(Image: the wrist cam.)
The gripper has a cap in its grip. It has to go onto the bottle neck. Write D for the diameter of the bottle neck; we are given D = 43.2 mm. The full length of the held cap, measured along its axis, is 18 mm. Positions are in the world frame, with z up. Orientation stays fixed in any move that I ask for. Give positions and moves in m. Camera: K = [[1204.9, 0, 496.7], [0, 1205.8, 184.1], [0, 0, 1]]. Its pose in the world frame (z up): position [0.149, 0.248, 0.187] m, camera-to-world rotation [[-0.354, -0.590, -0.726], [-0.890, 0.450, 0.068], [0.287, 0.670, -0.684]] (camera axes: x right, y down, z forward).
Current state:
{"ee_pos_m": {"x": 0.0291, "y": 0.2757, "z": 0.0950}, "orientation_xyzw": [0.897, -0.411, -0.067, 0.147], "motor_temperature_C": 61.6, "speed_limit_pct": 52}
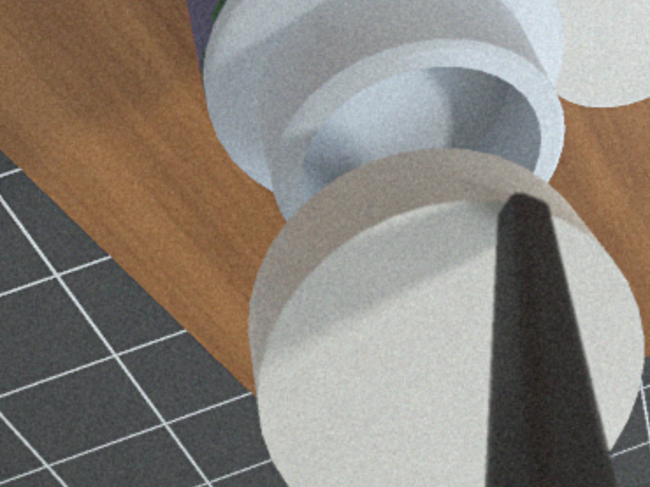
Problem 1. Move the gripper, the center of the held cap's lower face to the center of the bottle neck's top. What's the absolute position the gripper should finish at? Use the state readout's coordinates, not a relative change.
{"x": 0.0323, "y": 0.2688, "z": 0.0725}

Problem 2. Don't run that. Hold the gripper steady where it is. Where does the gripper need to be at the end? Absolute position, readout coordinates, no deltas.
{"x": 0.0291, "y": 0.2757, "z": 0.0950}
